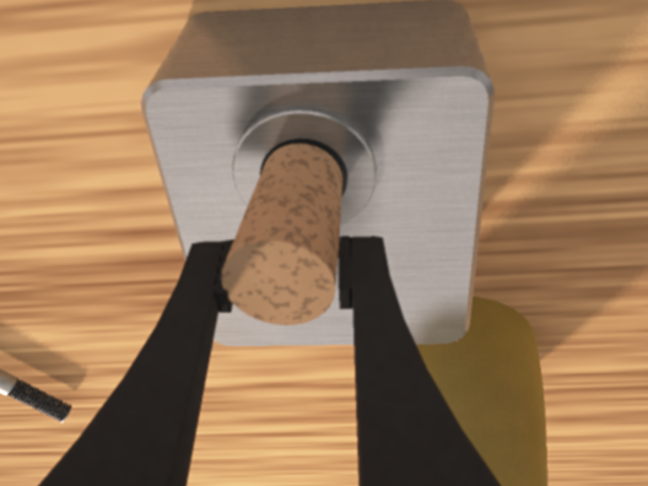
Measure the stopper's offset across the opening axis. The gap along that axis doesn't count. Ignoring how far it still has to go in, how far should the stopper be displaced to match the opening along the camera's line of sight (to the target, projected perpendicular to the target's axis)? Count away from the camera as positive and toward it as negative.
+0.8 mm
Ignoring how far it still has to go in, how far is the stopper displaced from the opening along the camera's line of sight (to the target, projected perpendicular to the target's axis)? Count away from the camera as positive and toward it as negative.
-0.8 mm
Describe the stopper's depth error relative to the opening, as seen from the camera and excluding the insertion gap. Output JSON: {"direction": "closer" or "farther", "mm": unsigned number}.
{"direction": "closer", "mm": 0.8}
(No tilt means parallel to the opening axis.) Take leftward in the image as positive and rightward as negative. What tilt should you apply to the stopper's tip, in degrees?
2.5°
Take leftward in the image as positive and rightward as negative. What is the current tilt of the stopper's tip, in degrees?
-2.5°
